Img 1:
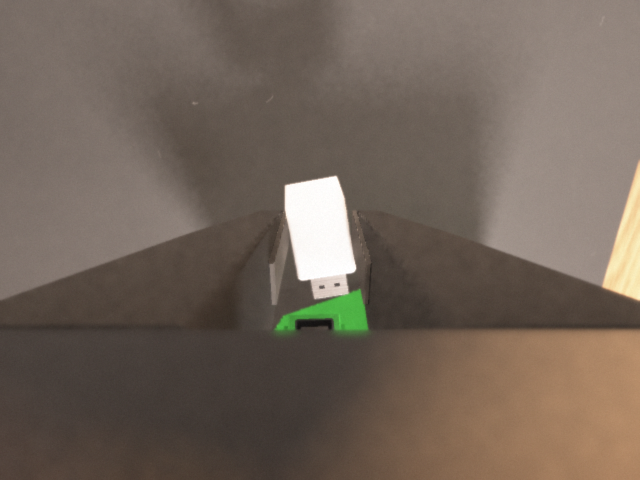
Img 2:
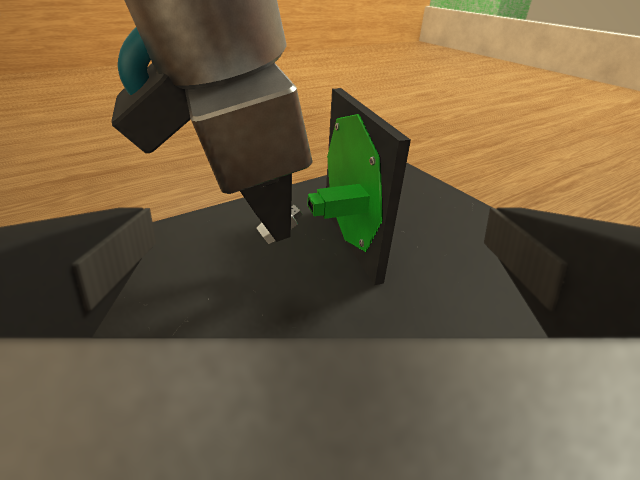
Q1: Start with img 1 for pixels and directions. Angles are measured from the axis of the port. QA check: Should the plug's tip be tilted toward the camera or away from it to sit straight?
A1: The tip should be tilted 28° away from the camera.

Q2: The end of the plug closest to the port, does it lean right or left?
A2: It leans right.

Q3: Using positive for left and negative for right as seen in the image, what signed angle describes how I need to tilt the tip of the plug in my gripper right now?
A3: 10°

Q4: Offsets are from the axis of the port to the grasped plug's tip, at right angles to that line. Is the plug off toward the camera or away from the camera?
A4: away from the camera

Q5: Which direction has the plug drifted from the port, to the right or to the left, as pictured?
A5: It has drifted to the right.
